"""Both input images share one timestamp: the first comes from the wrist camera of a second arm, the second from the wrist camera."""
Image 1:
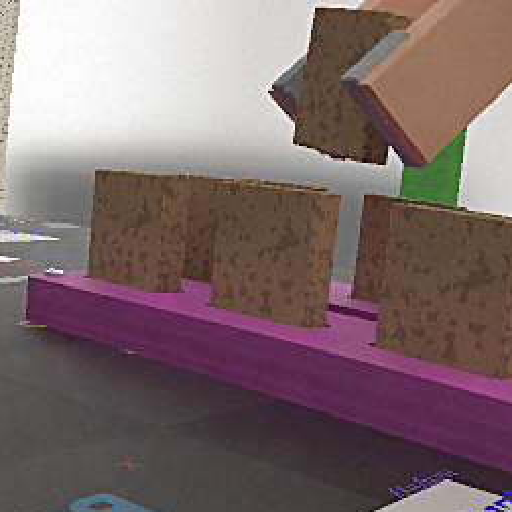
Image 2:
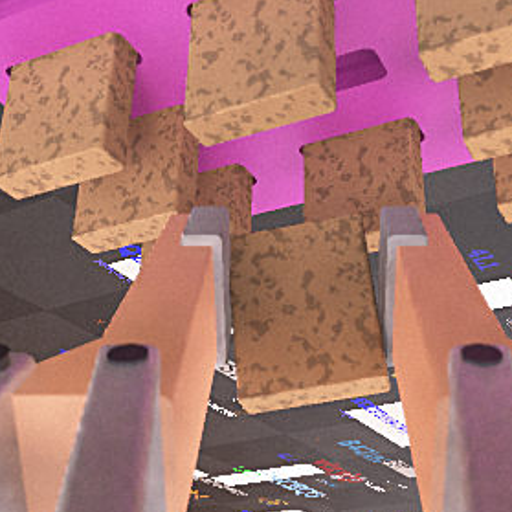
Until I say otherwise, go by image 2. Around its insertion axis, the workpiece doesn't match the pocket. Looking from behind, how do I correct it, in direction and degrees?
Counter-clockwise by 15°

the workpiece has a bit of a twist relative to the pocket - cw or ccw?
cw

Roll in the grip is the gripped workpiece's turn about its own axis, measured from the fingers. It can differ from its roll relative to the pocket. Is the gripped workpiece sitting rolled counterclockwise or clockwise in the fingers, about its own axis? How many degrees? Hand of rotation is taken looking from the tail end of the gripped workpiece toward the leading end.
Counterclockwise, 10°

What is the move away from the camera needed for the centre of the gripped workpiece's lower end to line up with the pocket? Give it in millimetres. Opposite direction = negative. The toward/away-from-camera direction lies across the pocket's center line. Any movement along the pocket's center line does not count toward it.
-3

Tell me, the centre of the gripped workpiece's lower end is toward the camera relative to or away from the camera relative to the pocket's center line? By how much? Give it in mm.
Away, 3 mm

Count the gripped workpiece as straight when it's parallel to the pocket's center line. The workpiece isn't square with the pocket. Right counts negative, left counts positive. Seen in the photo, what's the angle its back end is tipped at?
-6°

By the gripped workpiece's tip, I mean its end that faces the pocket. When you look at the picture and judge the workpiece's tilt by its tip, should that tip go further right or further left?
The tip should go further right.
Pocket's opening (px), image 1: (339, 309)
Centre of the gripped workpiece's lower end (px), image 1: (337, 153)
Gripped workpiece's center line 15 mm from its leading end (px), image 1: (350, 82)
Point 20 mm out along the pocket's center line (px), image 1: (351, 213)
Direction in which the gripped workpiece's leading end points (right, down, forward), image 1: [-0.17, 0.89, 0.42]
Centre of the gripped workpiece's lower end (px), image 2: (295, 234)
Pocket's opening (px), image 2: (317, 80)
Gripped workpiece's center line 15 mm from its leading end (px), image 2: (305, 312)
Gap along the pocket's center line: 32 mm
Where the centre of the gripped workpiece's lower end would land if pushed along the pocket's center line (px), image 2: (296, 90)
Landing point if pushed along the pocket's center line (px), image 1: (319, 305)
